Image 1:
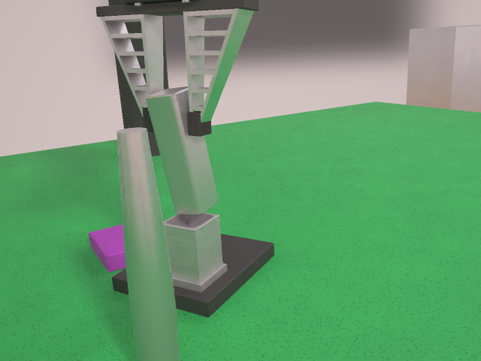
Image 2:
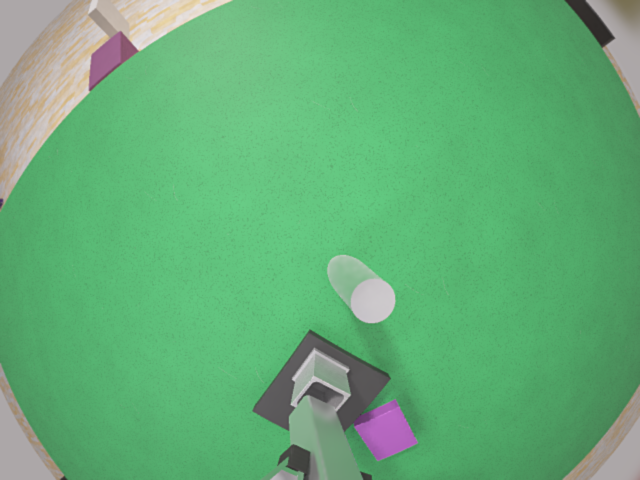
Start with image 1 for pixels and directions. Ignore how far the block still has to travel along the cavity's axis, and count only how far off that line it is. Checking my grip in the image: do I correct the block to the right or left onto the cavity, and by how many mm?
Left, 6 mm
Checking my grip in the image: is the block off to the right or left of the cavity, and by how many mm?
Right, 6 mm
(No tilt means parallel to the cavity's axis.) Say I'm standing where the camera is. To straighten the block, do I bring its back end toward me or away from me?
Away
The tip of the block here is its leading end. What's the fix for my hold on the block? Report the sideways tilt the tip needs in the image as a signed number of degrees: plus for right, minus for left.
-8°
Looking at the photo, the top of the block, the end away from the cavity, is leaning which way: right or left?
left
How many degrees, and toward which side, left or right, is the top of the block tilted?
8 degrees, left
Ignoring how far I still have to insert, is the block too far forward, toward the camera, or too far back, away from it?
It's too far back.
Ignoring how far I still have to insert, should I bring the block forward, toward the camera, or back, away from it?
I should bring it forward.
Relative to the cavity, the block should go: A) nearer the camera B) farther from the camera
A
